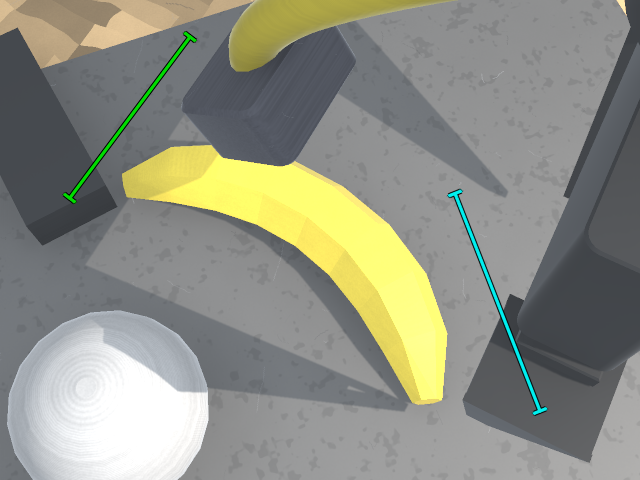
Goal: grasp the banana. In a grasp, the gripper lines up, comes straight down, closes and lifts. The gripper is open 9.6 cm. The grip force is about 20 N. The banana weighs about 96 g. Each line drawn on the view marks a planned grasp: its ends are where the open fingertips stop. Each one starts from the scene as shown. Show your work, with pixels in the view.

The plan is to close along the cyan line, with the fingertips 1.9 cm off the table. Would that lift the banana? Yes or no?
Open fingertips: [455, 193] and [539, 411]
Way in: clear.
Between the pads: nothing. They close 2.1 cm to the side of it.
Answer: No

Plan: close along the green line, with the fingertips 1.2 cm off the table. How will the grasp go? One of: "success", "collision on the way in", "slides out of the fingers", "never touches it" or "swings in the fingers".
Open fingertips: [69, 198] and [190, 36]
Way in: a finger hits the block at [71, 193].
Answer: collision on the way in
